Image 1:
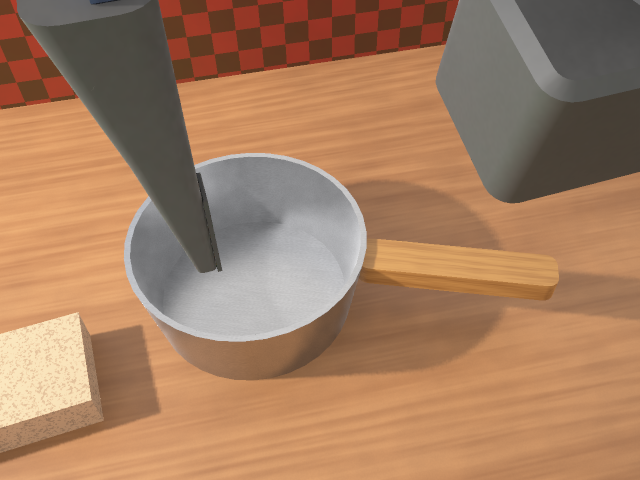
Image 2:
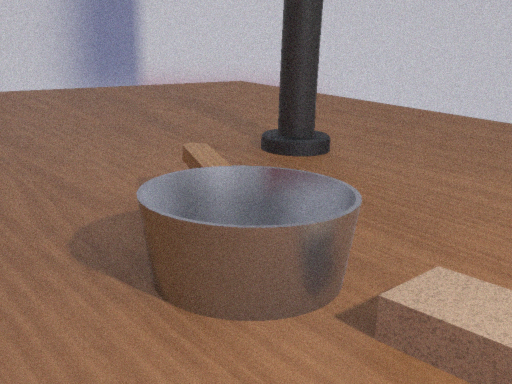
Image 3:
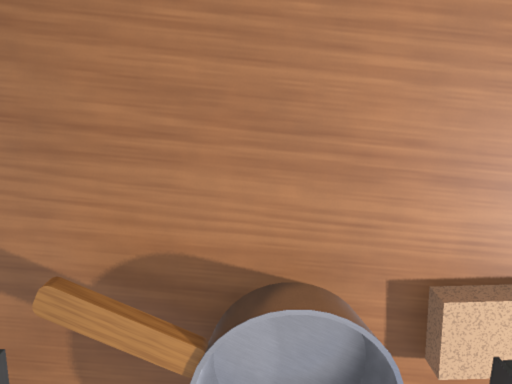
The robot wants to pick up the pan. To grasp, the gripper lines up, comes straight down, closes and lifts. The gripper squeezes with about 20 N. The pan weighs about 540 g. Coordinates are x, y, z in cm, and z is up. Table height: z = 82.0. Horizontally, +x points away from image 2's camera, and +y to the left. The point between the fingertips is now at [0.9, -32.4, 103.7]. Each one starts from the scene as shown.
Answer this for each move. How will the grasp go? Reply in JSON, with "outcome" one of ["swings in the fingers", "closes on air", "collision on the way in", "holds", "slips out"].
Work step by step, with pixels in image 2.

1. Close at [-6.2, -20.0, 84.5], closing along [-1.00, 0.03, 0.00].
Open fingertips: [180, 243] and [200, 197]
Their height above the table: 2.5 cm
Way in: a finger hits the pan at [206, 163].
Answer: {"outcome": "collision on the way in"}

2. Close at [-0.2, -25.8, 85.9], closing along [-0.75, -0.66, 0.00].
Open fingertips: [231, 167] and [320, 194]
Their height above the table: 3.9 cm
Way in: clear.
Between the pads: nothing. They close 0.8 cm to the side of it.
Answer: {"outcome": "closes on air"}
